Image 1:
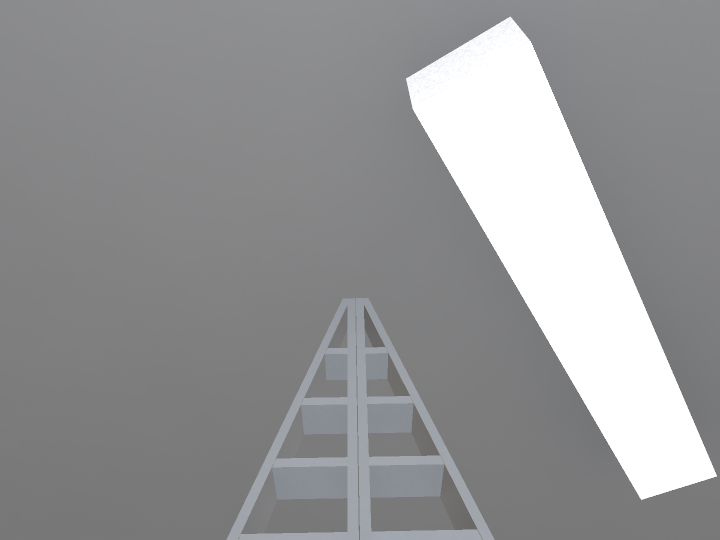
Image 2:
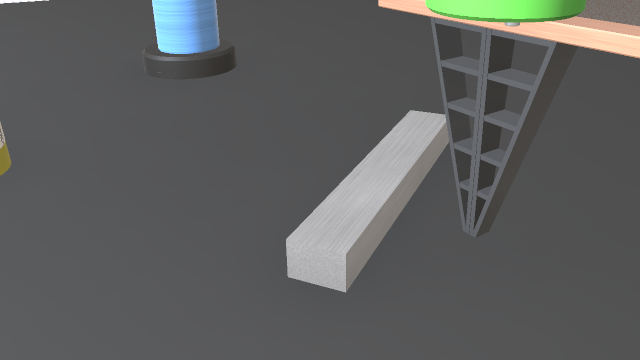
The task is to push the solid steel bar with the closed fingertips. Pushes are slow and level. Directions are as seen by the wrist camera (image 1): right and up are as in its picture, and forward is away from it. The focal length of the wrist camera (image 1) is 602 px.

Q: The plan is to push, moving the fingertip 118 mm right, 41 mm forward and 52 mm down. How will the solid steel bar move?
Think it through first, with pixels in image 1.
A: The push goes from (355, 309) to (689, 449).
In image 1, it goes mostly right.
The center of mass is at (591, 315). Projected to the push's height, it's at (596, 326).
The push's line passes below the center of mass.
Pushing right, below the center of mass, turns it counterclockwise.
Answer: It slides, and turns counterclockwise by about 15° (seen from above).

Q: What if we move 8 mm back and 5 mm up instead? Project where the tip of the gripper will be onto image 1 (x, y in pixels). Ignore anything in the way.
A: (355, 292)

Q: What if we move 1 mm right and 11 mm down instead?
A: (358, 347)

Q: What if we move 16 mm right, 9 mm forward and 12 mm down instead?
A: (409, 349)

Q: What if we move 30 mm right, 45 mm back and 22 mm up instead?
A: (495, 218)

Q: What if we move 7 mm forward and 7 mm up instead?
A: (355, 282)
